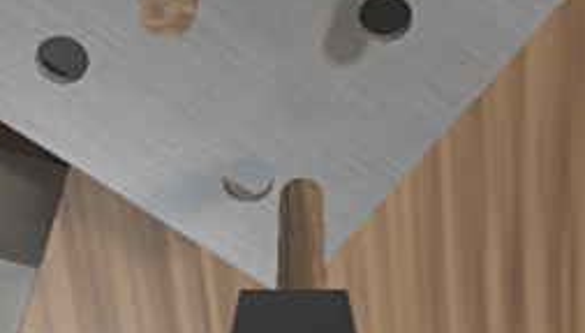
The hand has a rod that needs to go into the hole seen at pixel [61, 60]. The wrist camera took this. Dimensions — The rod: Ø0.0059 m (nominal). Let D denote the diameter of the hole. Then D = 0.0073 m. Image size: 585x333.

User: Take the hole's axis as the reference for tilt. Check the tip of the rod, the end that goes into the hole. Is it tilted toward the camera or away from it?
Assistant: Away from it

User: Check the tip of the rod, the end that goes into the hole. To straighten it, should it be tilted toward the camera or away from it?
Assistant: Toward the camera

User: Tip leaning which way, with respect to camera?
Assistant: Away from the camera.

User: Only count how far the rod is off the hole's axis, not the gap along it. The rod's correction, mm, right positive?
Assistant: -34.4 mm

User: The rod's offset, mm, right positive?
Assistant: 34.4 mm

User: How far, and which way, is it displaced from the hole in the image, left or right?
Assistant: 34.4 mm right

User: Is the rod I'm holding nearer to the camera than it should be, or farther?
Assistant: It's farther than it should be.

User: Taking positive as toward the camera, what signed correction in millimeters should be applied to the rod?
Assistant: +8.3 mm
